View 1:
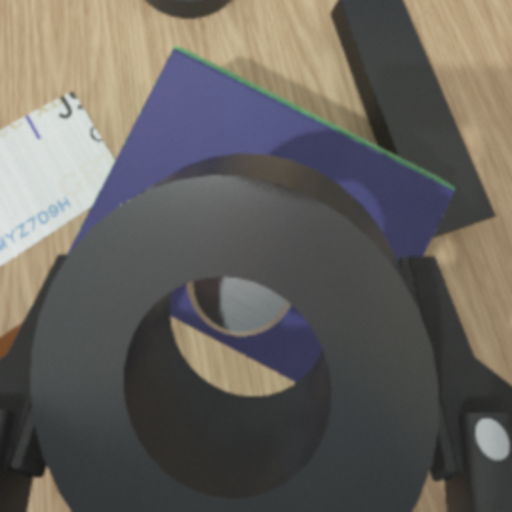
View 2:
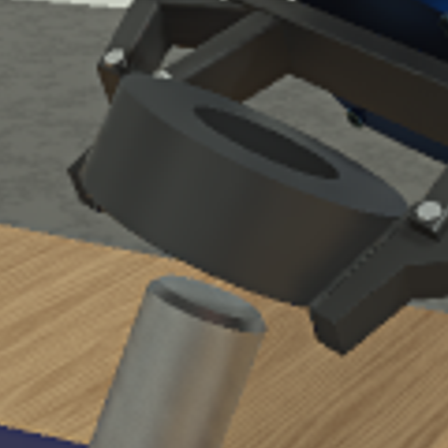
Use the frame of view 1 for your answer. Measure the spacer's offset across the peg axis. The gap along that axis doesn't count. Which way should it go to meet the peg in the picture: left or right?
Left
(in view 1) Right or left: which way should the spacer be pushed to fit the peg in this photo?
It should be pushed to the left.
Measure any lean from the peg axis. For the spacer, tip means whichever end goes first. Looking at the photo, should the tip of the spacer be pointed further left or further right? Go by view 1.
It should be pointed further left.
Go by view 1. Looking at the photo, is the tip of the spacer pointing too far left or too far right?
It's pointing too far right.
